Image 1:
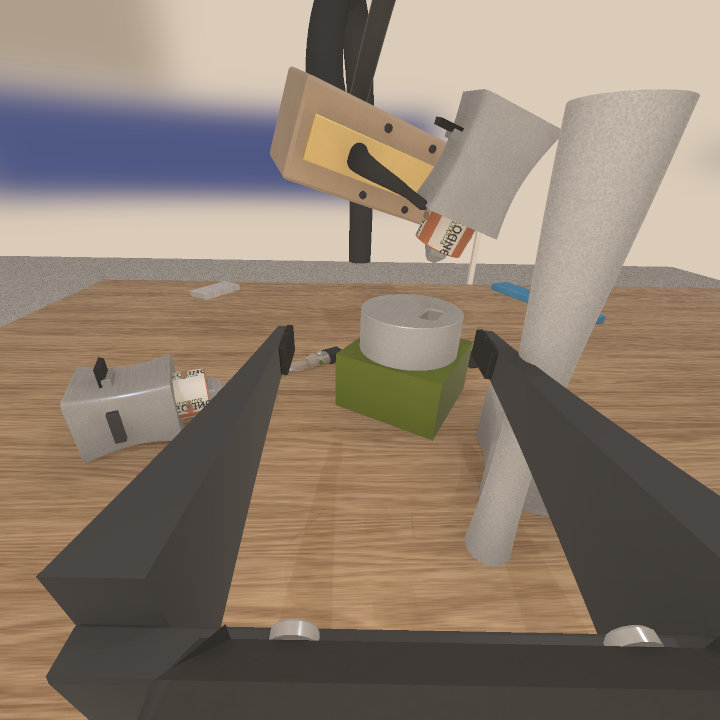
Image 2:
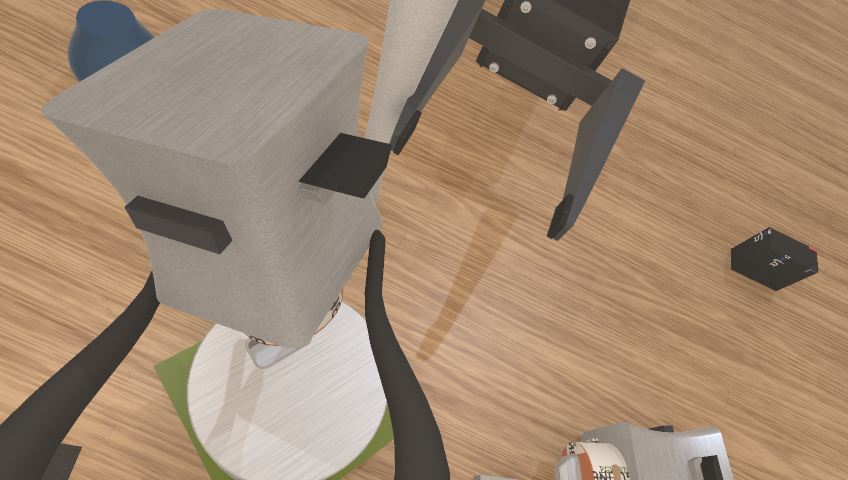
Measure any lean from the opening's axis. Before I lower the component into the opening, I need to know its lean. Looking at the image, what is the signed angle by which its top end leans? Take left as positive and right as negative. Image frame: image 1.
-22°
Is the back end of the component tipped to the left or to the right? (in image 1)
right
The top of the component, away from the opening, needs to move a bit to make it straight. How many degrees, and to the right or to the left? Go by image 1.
22° to the left
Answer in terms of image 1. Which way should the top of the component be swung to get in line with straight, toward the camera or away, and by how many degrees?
Away from the camera, 3°
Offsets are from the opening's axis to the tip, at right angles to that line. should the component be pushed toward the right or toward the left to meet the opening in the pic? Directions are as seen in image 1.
toward the right
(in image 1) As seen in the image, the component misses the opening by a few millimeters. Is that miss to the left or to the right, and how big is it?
To the left, 4.7 mm
